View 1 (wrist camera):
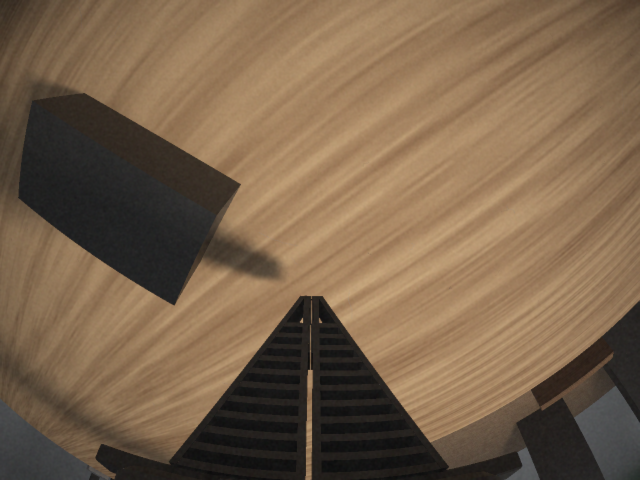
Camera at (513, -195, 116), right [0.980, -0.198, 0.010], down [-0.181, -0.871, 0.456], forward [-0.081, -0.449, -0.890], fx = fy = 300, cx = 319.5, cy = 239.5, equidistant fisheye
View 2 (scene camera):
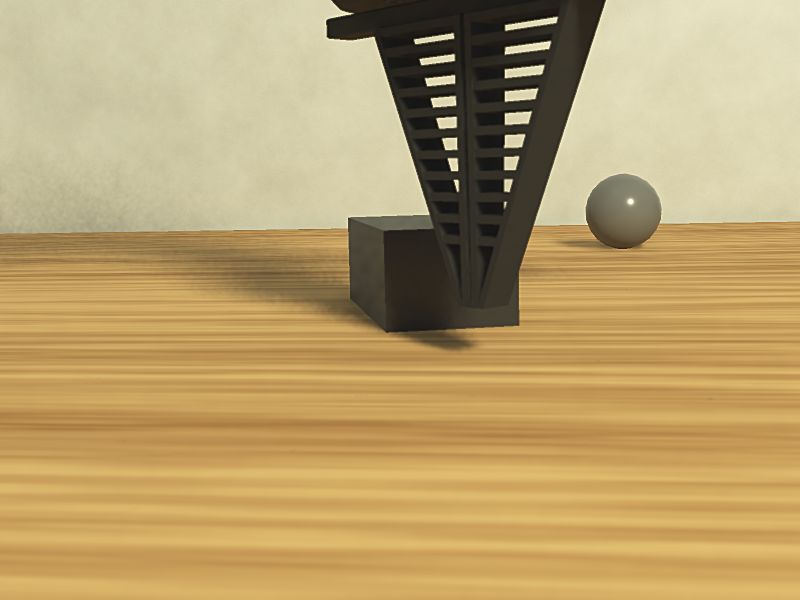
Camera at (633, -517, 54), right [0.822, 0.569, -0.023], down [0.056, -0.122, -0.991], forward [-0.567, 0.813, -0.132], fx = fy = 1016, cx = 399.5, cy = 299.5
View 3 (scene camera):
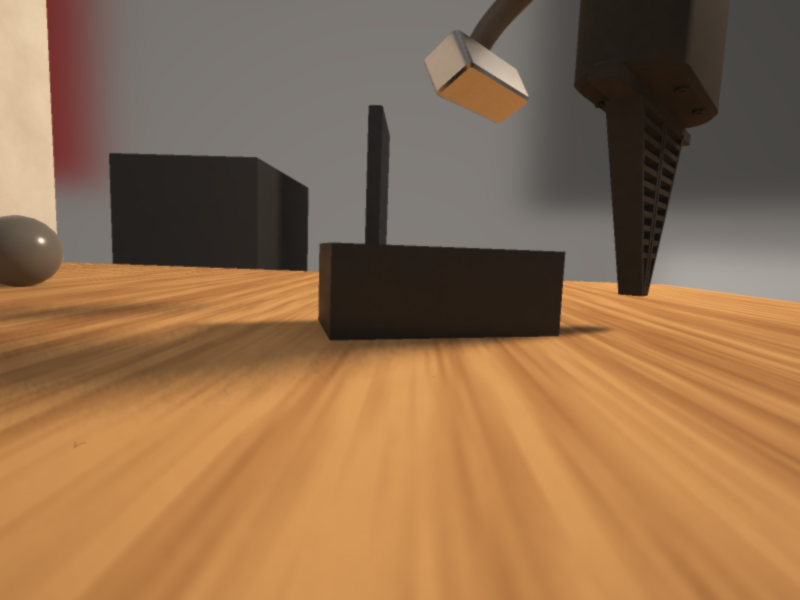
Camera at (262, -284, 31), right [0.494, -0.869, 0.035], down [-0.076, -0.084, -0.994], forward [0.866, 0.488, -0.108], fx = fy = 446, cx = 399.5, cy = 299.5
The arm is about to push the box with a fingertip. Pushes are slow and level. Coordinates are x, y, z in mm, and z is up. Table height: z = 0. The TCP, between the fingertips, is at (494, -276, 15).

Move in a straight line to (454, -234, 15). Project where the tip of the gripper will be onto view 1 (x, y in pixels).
(193, 236)

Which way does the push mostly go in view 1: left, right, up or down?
left

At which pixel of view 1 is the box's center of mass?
(116, 188)

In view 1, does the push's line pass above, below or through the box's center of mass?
Through it

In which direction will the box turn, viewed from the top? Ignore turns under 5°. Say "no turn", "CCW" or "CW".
no turn
